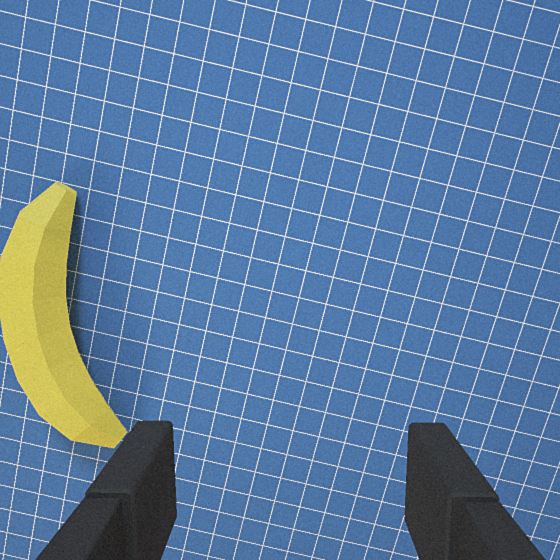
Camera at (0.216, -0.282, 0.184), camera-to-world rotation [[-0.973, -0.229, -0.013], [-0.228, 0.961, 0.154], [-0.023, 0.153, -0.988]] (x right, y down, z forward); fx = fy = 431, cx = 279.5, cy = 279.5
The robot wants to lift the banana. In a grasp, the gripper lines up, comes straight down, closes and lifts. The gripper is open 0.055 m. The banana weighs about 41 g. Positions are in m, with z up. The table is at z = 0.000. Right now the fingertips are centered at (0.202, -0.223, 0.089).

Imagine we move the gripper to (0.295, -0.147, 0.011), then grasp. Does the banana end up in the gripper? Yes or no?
No
